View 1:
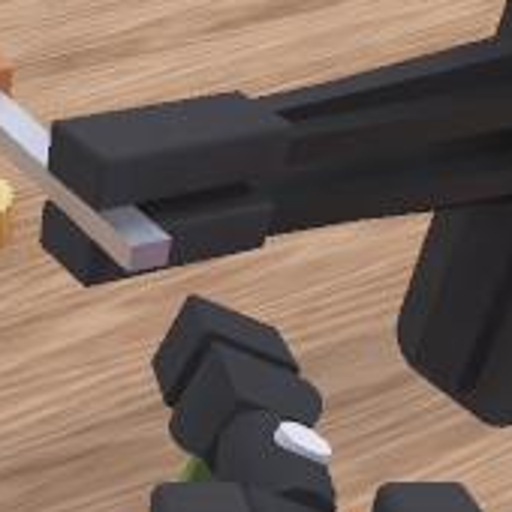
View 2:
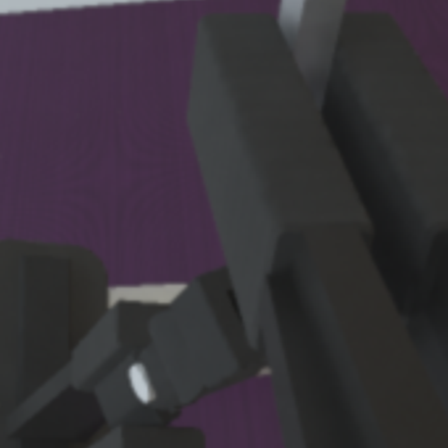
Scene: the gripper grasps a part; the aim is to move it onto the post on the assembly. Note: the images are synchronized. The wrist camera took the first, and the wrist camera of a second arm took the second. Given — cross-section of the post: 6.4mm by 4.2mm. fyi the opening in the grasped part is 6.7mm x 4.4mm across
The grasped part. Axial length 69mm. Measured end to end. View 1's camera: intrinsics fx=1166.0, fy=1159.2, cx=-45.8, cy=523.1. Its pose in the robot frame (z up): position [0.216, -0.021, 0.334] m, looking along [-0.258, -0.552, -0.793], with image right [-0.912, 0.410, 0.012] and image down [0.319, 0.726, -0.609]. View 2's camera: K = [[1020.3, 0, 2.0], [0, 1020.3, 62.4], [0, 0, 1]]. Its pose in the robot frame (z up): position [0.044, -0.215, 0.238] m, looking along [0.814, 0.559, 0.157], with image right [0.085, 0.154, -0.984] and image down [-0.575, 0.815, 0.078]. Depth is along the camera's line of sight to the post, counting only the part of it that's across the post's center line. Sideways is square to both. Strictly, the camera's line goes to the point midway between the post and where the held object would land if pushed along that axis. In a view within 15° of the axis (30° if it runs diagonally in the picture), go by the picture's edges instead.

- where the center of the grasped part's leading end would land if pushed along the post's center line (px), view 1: (129, 267)
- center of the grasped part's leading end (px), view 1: (213, 346)
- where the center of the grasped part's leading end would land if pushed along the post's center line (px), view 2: (275, 188)
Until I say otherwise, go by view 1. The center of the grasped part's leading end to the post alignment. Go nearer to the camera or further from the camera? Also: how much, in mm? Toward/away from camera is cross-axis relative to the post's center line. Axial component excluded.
further, 1 mm
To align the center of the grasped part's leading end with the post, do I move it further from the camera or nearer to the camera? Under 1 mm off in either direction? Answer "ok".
further
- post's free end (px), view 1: (149, 255)
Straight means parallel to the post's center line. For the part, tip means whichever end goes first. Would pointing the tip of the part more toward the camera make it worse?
No
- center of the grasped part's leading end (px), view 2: (251, 309)
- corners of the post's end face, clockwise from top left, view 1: (132, 245), (171, 238), (166, 264), (128, 272)
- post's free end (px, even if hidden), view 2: (270, 206)
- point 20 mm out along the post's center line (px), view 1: (229, 327)
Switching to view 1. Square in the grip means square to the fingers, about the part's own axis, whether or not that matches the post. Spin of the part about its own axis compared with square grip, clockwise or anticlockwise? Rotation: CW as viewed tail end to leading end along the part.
clockwise
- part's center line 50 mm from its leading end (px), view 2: (144, 392)
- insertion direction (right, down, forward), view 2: [0.00, -0.82, -0.58]
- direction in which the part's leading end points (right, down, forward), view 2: [0.17, -0.50, -0.85]
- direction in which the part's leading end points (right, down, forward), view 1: [0.00, -0.54, 0.84]
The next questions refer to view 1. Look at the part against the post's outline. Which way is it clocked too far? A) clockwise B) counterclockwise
A
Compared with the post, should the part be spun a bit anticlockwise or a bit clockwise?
anticlockwise
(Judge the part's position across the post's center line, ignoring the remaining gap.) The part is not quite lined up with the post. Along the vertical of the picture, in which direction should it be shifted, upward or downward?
Upward
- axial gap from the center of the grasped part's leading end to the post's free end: 22 mm
